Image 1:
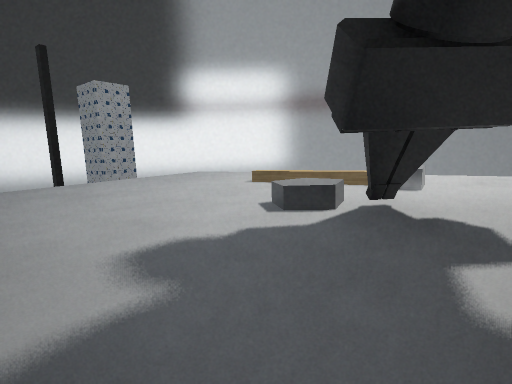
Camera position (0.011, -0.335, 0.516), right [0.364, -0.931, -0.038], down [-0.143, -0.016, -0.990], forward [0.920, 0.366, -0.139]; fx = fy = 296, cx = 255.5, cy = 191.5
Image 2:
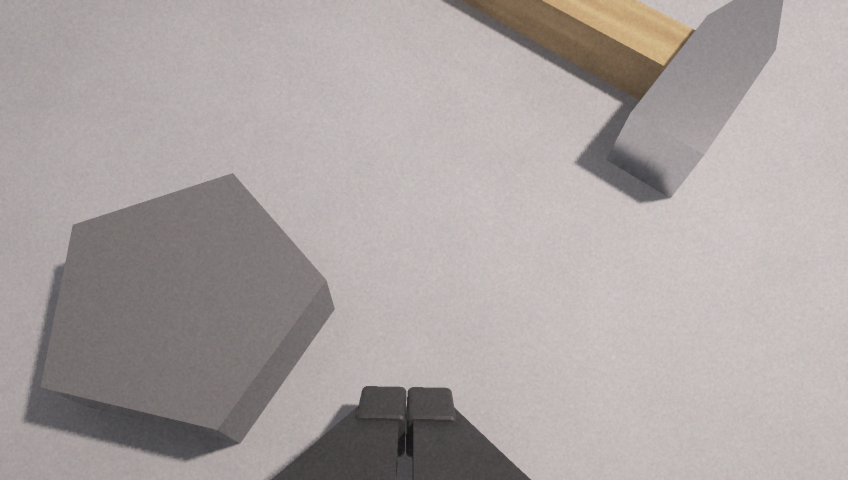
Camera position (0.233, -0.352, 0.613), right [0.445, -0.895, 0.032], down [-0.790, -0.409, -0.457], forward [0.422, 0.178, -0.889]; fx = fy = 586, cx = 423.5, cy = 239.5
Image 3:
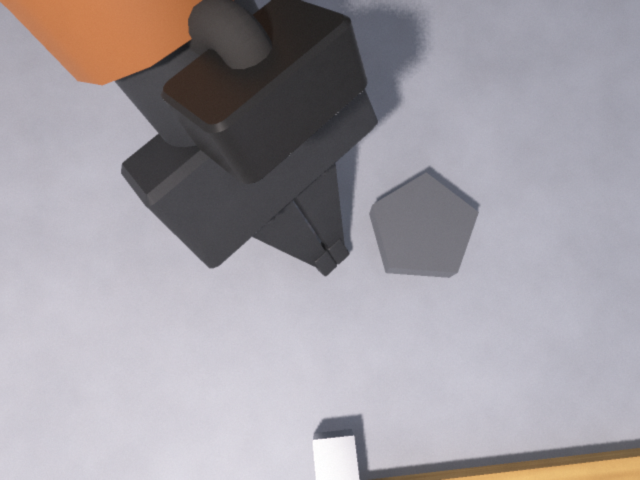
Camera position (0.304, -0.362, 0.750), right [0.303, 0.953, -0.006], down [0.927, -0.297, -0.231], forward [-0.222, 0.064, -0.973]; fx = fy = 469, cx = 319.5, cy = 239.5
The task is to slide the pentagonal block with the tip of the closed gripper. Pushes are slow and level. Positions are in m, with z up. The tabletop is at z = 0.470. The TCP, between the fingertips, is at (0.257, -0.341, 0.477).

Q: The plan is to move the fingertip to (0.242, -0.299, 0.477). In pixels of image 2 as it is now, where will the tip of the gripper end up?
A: (210, 383)

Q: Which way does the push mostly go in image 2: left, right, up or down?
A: left

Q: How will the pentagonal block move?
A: It slides, and turns clockwise by about 30° (seen from above).
